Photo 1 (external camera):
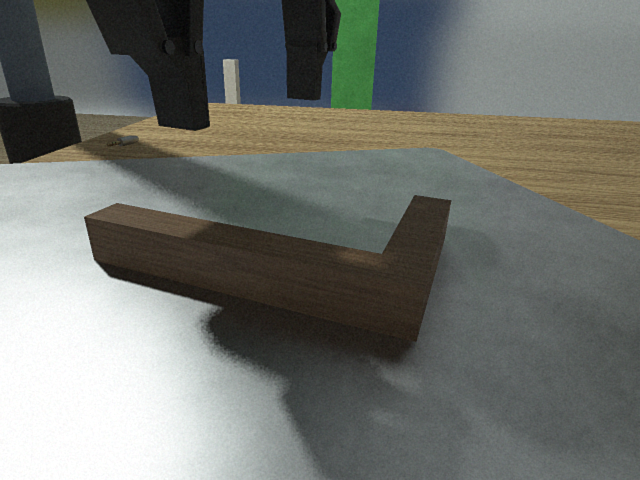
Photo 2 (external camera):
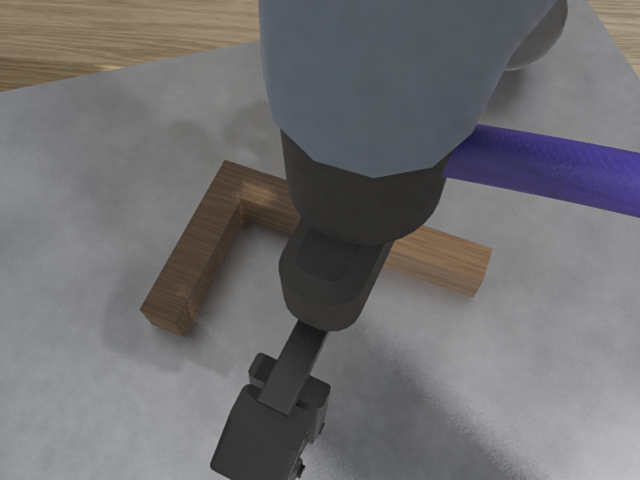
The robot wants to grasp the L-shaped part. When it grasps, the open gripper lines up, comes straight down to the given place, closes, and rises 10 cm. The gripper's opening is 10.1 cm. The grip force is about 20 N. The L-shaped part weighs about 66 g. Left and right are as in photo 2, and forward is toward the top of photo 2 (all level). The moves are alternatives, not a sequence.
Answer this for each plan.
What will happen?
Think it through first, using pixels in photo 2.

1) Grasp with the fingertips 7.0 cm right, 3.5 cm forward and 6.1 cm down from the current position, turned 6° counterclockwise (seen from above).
Open fingertips: (453, 367) and (495, 205)
Their height above the table: 0.6 cm
Way in: clear.
The fingers overlap it by 1.7 cm from their tips.
Width at the pads: 2.0 cm
Once gripped, the pads press on it head-on.
Weight: about 66 g
Center of mass: (297, 237), 9.9 cm horizontally from the middle of where it's gripped
The pads can hold that.
Answer: It's held firmly, and lifts cleanly.

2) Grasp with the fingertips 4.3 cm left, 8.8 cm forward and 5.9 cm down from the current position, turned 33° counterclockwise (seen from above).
Open fingertips: (264, 129) and (281, 276)
Their height above the table: 0.8 cm
Way in: clear.
The fingers overlap it by 1.5 cm from their tips.
Width at the pads: 3.3 cm
Once gripped, the pads press on it head-on.
Weight: about 66 g
Center of mass: (297, 237), 2.9 cm horizontally from the middle of where it's gripped
The pads can hold that.
Answer: It's held firmly, and lifts cleanly.

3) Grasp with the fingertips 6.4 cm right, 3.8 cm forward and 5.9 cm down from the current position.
Open fingertips: (432, 356) and (493, 201)
Their height above the table: 0.8 cm
Way in: clear.
The fingers overlap it by 1.5 cm from their tips.
Width at the pads: 2.0 cm
Once gripped, the pads press on it head-on.
Weight: about 66 g
Center of mass: (297, 237), 9.6 cm horizontally from the middle of where it's gripped
The pads can hold that.
Answer: It's held firmly, and lifts cleanly.
